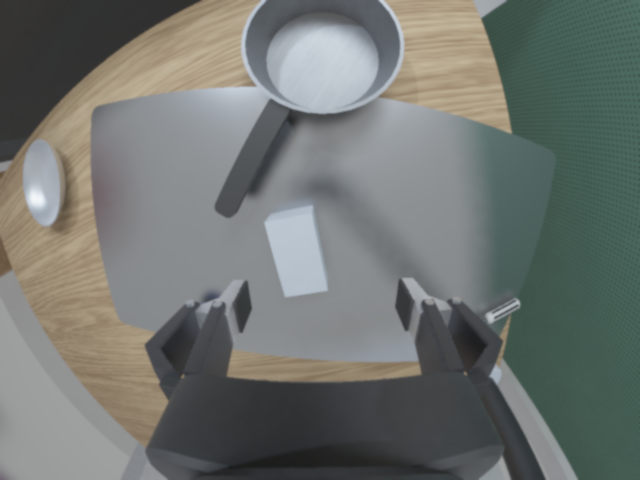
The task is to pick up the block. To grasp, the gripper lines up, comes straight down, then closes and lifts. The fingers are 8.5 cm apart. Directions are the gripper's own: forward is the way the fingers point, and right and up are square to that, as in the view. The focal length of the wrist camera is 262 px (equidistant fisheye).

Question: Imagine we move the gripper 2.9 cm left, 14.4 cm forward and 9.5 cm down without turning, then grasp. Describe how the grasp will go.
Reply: The fingers miss it, and close on air.

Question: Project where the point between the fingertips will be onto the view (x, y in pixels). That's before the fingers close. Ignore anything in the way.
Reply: [299, 299]

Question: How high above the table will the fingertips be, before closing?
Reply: 2.1 cm

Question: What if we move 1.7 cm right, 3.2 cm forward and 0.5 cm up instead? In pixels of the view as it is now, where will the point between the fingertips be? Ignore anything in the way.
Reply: [349, 263]

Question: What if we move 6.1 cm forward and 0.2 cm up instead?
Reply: [322, 251]

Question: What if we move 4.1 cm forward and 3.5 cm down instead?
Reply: [323, 306]

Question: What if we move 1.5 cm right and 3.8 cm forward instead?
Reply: [344, 266]
